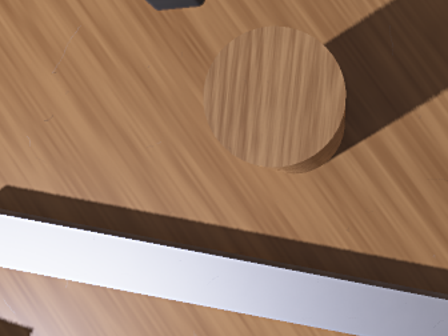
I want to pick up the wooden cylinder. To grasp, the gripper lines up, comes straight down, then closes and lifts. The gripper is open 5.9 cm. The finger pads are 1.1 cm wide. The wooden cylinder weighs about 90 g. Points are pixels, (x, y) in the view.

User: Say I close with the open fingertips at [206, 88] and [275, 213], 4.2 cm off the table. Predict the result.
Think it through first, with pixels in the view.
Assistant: Way in: clear.
The fingers overlap it by 3.6 cm from their tips.
They meet a corner or a slope.
That's too steep for friction to hold.
Answer: It slips out as the fingers close.
